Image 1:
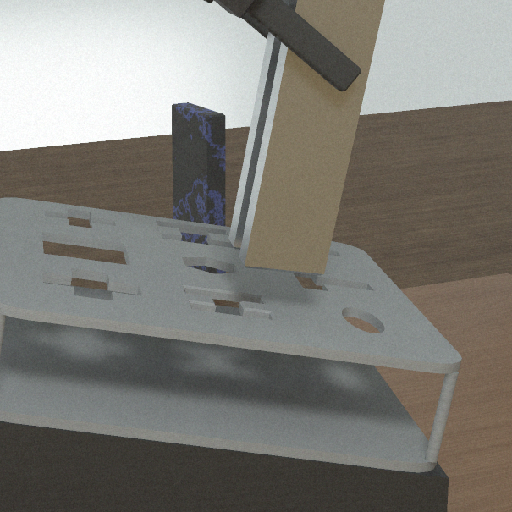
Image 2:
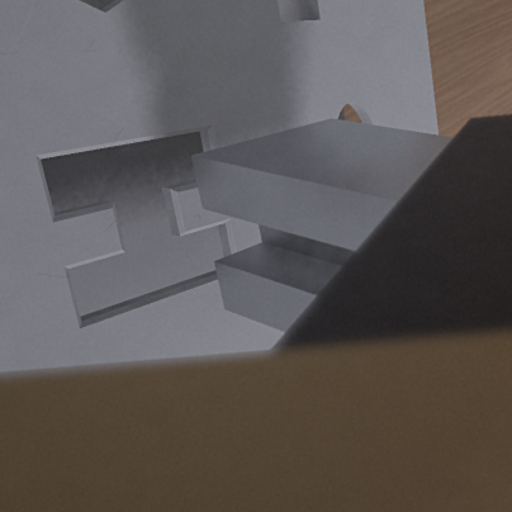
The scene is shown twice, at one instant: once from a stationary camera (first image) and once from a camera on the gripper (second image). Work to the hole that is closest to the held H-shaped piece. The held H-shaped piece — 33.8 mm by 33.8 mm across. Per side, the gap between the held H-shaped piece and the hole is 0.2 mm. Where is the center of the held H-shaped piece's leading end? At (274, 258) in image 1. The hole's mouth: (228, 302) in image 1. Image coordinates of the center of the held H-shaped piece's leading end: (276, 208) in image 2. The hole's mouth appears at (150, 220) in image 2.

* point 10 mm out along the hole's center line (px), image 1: (232, 279)
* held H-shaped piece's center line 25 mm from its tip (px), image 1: (286, 201)
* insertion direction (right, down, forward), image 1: [-0.15, 0.94, 0.30]
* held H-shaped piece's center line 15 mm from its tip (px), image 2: (322, 220)
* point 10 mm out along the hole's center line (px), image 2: (177, 224)
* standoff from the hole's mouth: 21.4 mm
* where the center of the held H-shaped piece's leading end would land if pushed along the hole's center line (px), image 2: (218, 200)
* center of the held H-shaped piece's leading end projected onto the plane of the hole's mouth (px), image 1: (265, 306)

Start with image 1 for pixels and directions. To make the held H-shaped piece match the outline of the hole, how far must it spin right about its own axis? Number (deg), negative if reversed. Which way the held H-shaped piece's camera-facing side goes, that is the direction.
-3.6

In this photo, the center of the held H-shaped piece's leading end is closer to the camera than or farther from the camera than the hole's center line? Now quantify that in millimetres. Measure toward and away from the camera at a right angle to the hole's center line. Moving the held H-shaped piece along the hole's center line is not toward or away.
3.7 mm farther

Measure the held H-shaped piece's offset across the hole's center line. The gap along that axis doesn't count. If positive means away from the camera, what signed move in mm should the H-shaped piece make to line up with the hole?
-3.7 mm

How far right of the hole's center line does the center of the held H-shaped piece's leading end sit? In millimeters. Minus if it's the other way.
15.5

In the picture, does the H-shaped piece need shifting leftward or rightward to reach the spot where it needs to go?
It needs shifting leftward.

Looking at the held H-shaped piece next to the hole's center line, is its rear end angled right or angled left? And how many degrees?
0.4° right

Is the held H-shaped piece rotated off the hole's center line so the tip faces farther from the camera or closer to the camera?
farther

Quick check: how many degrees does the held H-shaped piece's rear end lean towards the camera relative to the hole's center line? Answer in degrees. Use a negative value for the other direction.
4.6

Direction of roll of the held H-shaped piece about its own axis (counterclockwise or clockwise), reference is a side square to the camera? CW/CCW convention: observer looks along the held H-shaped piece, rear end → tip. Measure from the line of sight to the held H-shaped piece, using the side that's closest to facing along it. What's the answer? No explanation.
counterclockwise

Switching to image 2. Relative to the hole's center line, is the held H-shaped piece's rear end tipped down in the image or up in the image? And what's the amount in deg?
4.4° down
